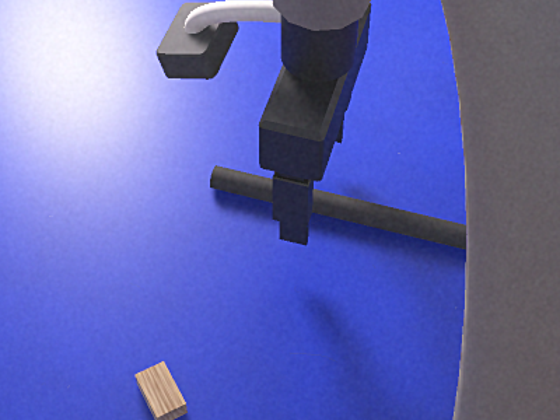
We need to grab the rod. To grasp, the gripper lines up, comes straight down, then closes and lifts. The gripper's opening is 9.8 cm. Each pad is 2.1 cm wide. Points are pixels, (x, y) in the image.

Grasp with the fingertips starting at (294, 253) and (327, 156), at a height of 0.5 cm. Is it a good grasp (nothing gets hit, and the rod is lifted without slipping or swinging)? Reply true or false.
true
